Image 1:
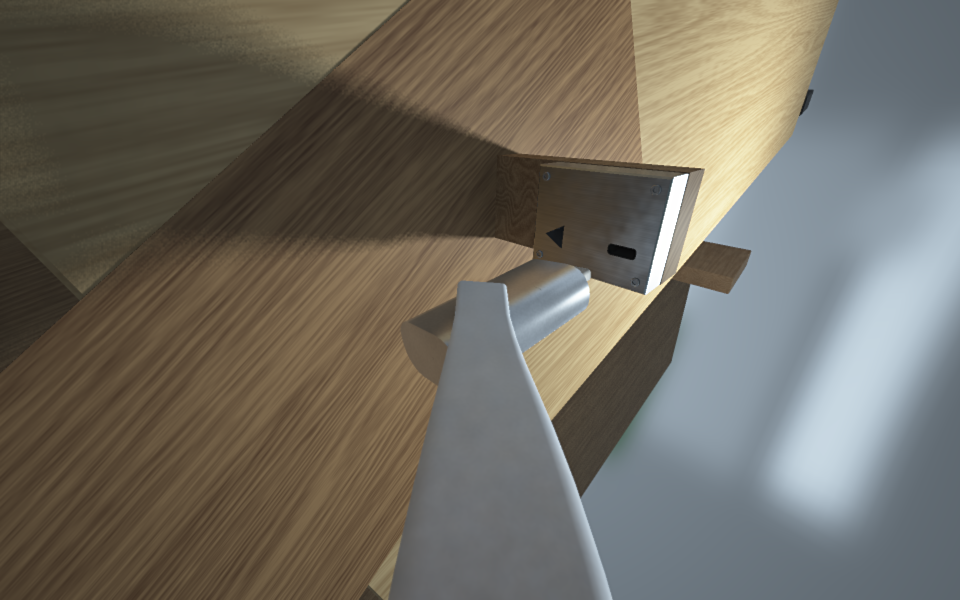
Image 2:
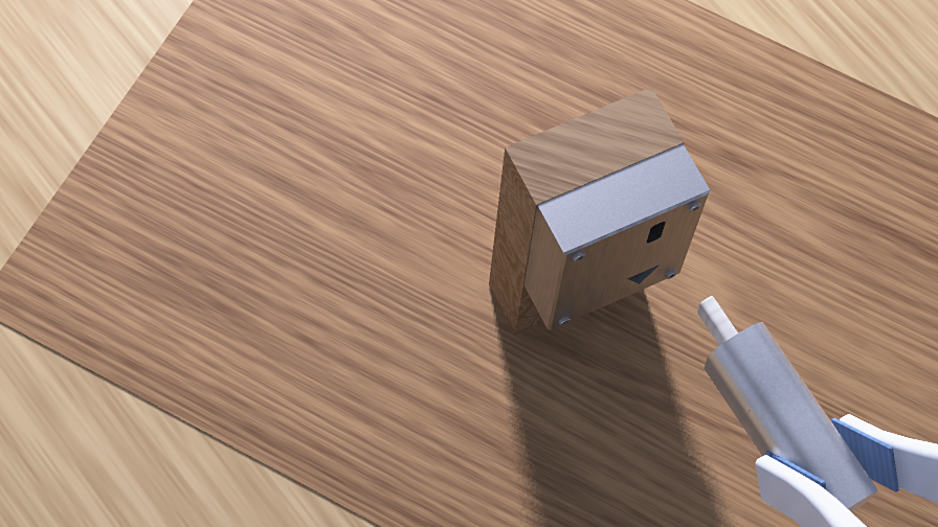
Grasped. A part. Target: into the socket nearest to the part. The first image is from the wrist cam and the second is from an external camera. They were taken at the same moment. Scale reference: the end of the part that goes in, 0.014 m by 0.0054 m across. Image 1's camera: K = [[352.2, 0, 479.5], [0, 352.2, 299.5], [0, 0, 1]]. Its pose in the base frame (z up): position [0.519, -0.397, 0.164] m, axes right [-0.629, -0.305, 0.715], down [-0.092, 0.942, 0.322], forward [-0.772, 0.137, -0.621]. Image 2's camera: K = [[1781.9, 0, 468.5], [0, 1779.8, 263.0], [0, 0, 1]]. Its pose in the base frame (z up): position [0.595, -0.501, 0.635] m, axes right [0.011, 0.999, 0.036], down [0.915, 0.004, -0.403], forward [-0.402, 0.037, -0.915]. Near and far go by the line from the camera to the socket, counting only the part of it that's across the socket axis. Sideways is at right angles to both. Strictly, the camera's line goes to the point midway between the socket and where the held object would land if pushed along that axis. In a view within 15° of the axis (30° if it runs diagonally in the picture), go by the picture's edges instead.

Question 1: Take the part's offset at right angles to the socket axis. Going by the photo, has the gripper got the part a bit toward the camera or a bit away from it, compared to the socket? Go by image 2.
A bit away from the camera, 8.2 mm.
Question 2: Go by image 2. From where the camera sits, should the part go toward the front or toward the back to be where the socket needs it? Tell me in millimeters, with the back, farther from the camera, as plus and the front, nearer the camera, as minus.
-8.2 mm
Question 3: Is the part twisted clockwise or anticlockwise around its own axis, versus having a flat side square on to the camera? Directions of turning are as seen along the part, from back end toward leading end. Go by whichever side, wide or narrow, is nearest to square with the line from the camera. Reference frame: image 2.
clockwise
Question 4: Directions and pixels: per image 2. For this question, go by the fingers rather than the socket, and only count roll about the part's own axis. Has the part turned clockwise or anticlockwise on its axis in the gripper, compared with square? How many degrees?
anticlockwise, 17 degrees
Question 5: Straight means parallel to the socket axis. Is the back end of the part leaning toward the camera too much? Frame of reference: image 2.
No
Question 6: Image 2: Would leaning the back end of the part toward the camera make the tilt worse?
No
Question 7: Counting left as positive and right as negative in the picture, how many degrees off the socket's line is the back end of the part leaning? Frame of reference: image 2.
-4°
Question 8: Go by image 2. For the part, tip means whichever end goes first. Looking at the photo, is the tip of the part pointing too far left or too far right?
It's pointing too far left.
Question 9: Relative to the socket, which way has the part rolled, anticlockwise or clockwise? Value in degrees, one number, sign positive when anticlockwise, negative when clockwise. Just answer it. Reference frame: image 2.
8
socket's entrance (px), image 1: (621, 251)
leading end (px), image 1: (577, 272)
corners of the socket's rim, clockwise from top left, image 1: (608, 242), (637, 249), (634, 261), (606, 253)
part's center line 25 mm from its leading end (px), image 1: (541, 292)
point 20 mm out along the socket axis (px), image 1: (601, 262)
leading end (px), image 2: (704, 304)
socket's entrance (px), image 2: (655, 232)
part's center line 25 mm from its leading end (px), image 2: (746, 366)
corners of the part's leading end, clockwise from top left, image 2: (699, 302), (712, 294), (709, 305), (696, 313)
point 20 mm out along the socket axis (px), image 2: (684, 282)
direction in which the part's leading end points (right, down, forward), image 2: [-0.52, -0.81, 0.27]
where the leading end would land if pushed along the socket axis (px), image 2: (665, 235)
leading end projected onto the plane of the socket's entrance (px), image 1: (606, 257)
